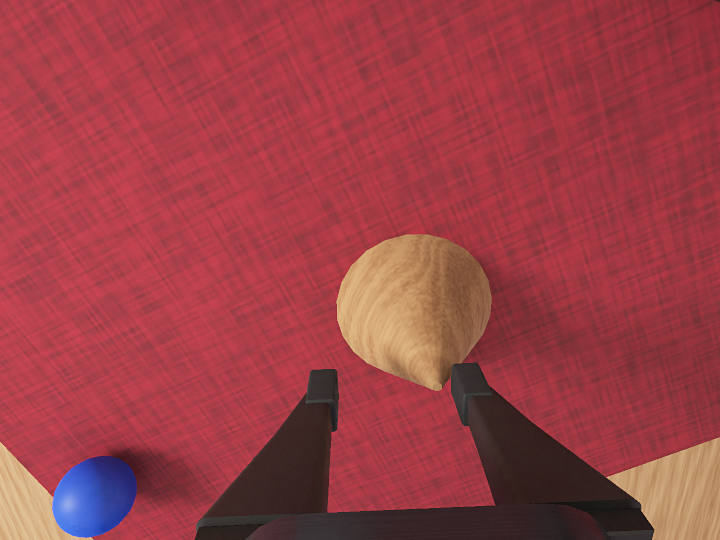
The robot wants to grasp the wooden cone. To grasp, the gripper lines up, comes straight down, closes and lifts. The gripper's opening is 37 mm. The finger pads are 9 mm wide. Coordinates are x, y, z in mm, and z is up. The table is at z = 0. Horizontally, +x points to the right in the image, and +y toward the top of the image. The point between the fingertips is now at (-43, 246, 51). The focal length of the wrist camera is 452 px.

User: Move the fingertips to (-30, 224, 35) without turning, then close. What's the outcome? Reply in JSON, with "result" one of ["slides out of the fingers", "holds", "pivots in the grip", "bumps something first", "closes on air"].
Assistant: {"result": "closes on air"}
